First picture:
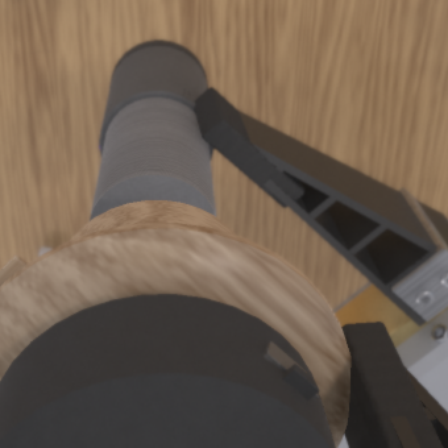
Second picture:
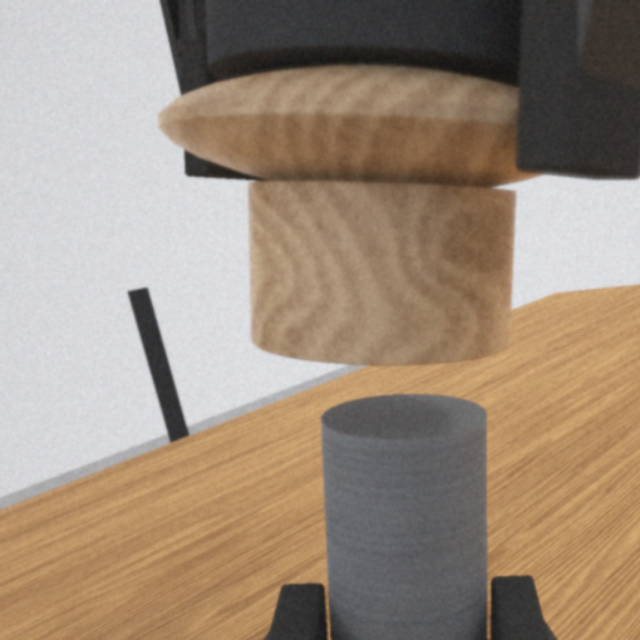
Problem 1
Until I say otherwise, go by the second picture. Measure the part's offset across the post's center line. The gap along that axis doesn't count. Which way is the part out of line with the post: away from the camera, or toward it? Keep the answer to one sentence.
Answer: It is out of line toward the camera.

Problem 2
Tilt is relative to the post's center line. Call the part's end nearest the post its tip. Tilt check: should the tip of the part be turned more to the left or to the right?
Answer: right

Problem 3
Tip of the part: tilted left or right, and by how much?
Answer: Left by 2°

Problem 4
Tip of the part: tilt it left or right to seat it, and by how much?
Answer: Right by 2°

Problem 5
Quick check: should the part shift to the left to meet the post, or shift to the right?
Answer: It should shift to the right.

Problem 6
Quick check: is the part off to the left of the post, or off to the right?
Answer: It's off to the left.

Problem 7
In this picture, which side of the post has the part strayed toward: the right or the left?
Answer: It has strayed toward the left.
